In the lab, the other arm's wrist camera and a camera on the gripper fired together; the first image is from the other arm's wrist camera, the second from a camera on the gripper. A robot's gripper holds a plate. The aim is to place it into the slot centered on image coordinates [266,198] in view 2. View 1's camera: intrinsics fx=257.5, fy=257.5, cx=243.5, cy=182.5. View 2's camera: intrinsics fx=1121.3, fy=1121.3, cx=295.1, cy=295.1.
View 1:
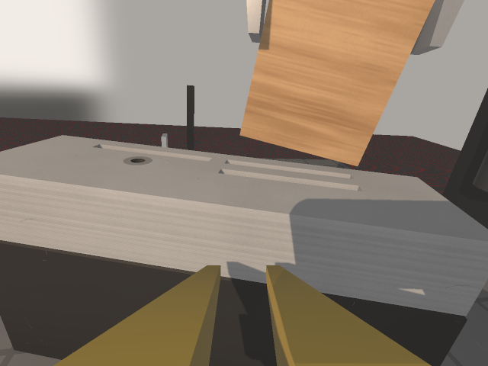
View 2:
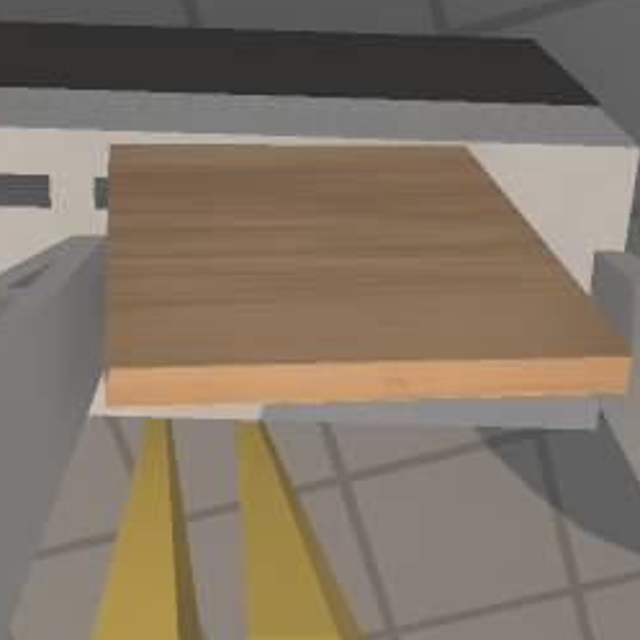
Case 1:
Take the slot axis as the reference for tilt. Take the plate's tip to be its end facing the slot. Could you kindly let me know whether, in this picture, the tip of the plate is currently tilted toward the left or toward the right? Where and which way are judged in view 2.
The tip is tilted toward the left.

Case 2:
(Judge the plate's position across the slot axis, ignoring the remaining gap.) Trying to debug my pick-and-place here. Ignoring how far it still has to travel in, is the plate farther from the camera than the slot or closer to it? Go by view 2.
Closer

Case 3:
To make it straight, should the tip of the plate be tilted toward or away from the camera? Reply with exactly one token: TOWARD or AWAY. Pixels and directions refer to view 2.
AWAY

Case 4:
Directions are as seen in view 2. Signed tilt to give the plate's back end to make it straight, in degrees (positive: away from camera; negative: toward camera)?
-3°

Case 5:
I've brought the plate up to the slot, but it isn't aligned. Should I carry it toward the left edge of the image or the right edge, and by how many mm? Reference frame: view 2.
The left edge, 3.6 mm

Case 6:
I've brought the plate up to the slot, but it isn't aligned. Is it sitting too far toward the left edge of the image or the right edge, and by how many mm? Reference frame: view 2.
The right edge, 3.6 mm
